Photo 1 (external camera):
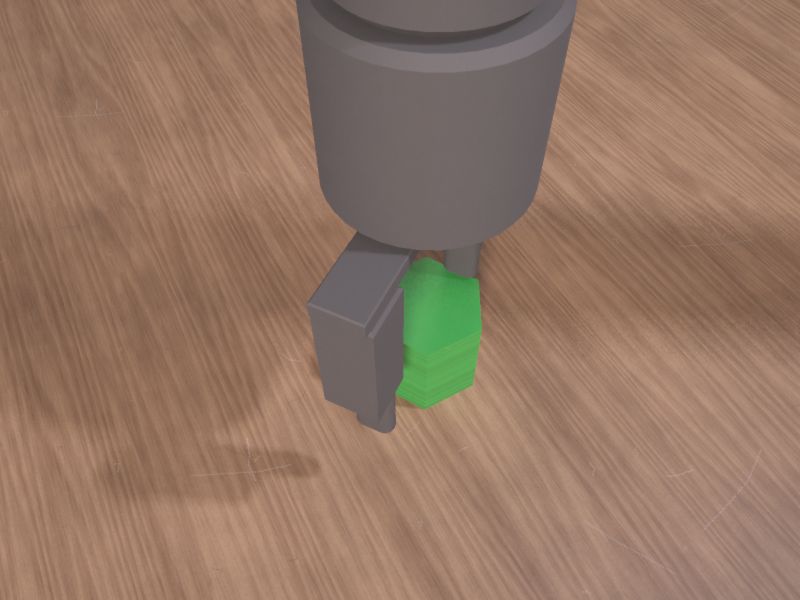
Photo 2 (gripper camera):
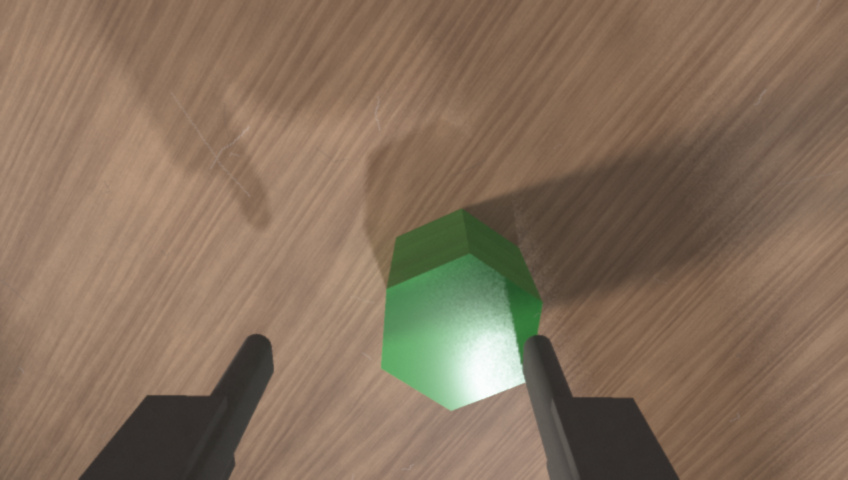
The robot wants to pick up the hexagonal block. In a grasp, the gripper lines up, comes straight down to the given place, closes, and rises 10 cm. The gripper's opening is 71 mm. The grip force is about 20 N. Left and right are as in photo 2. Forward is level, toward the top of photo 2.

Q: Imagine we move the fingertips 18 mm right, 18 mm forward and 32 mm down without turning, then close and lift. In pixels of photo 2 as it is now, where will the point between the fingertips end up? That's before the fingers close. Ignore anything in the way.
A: (457, 255)

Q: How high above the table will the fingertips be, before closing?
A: 14 mm

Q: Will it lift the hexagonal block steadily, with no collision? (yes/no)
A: yes

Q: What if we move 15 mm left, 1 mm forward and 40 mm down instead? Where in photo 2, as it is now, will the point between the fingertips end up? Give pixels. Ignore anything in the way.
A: (361, 292)
